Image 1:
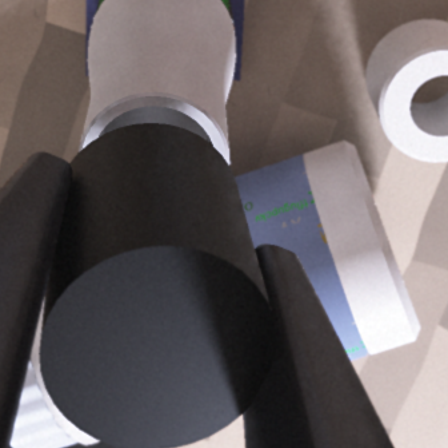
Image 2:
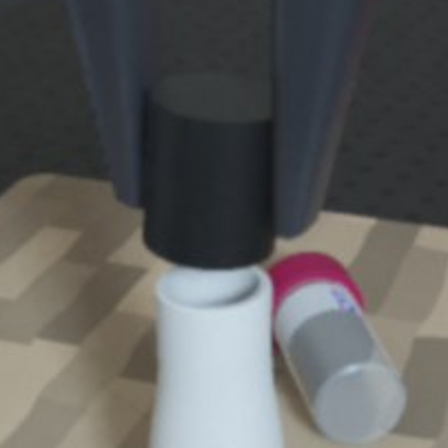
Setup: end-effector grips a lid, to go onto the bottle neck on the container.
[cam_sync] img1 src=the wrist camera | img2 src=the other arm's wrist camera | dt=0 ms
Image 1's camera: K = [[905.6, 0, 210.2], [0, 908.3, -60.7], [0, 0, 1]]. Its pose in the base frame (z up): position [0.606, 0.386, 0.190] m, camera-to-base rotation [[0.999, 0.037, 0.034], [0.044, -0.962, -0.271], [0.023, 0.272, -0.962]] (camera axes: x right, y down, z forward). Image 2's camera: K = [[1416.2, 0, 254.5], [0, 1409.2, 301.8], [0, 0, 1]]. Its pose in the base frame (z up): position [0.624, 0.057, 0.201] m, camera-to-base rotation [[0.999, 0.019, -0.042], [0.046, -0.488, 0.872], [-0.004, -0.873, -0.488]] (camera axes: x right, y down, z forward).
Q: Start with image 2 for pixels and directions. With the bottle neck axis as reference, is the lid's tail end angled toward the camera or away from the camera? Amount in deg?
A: away, 1.1°
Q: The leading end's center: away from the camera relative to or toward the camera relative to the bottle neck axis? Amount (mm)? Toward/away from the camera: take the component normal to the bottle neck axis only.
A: toward, 1.3 mm
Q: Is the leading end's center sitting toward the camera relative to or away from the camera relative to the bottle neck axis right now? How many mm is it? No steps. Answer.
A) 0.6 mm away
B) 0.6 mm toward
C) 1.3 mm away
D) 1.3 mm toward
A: D
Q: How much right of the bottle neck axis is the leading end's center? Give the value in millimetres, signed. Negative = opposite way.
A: -0.7
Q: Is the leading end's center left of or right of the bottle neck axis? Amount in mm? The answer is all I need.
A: left, 0.7 mm
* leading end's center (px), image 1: [147, 206]
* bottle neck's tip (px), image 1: [153, 163]
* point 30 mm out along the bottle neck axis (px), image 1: [145, 284]
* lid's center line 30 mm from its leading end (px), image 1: [158, 345]
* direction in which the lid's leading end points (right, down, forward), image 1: [-0.11, -0.25, 0.96]
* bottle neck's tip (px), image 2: [213, 283]
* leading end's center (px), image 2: [208, 242]
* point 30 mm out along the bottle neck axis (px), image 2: [210, 149]
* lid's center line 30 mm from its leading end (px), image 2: [219, 102]
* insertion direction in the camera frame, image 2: [0.00, 0.87, 0.49]
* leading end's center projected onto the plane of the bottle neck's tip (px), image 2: [209, 286]
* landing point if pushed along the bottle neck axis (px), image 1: [150, 170]
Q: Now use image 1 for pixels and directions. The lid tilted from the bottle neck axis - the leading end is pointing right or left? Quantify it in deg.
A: left, 5.0°
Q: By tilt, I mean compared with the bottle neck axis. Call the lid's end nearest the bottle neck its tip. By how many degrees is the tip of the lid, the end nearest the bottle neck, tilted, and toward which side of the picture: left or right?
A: 5.0° to the left
